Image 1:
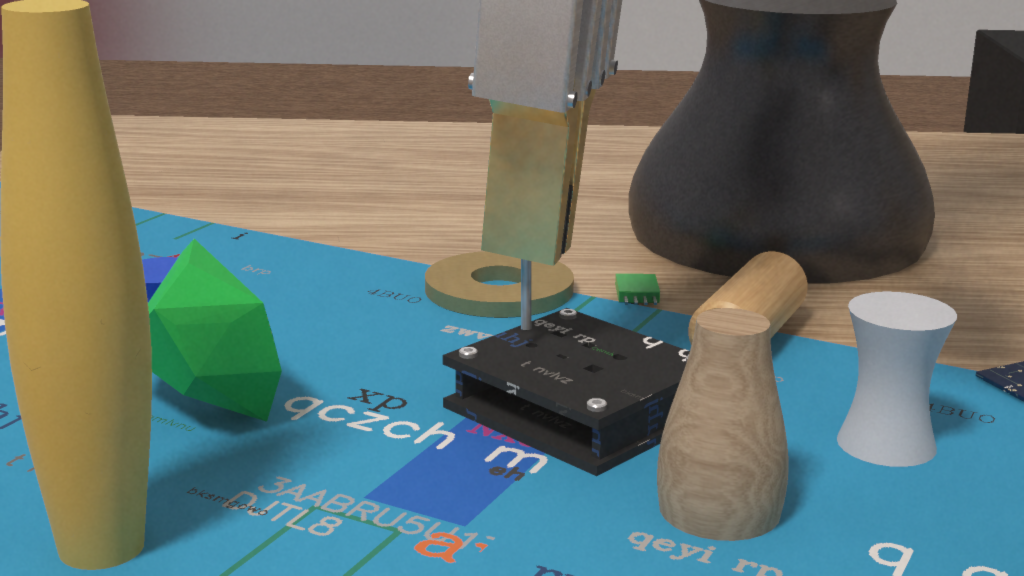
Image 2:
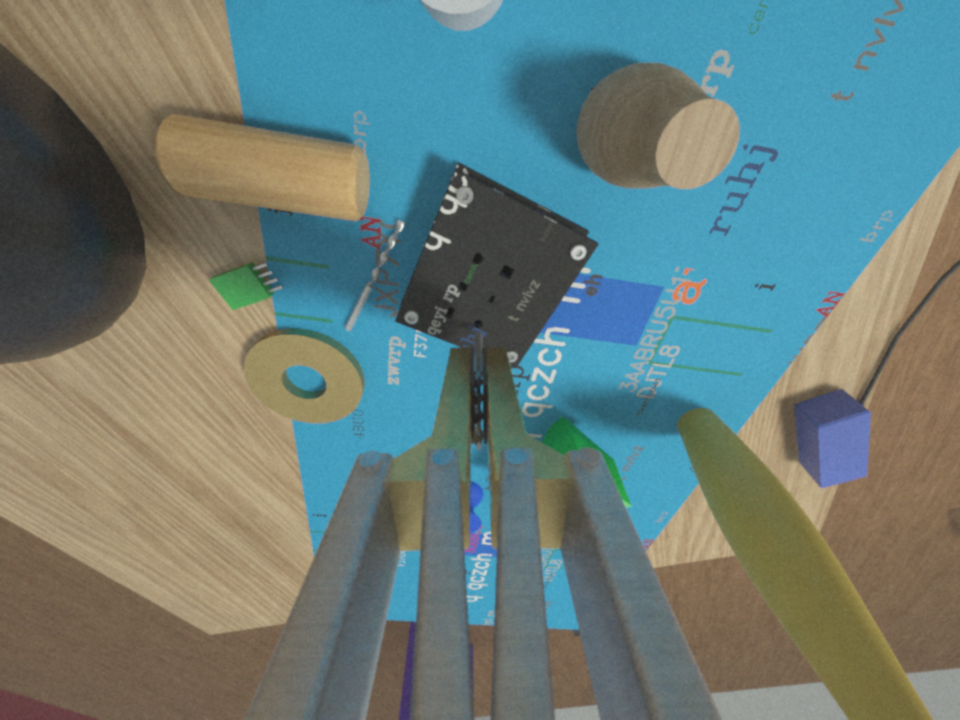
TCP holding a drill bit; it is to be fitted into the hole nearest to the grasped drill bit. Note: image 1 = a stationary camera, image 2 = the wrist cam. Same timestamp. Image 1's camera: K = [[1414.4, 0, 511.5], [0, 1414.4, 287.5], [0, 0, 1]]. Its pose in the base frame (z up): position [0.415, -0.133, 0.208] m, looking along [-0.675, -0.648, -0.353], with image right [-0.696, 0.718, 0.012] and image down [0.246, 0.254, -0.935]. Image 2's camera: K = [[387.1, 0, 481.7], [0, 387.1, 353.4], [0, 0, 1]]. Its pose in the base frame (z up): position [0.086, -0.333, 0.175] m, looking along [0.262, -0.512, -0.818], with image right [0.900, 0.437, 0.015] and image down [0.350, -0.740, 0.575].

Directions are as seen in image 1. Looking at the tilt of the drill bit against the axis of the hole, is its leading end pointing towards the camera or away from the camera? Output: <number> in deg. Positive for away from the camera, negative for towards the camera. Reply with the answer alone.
-1
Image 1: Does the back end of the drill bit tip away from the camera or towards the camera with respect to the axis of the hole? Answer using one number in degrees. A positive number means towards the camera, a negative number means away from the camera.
-1
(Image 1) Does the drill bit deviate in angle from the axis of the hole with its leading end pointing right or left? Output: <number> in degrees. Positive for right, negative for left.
1
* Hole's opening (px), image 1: (531, 344)
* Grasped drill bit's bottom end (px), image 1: (526, 329)
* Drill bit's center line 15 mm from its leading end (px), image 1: (526, 283)
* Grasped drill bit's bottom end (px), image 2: (478, 334)
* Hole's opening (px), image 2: (478, 324)
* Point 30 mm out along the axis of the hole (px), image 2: (478, 368)
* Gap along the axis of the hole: 5.0 mm
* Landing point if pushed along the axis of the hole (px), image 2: (478, 328)
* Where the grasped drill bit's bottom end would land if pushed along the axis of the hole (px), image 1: (525, 344)
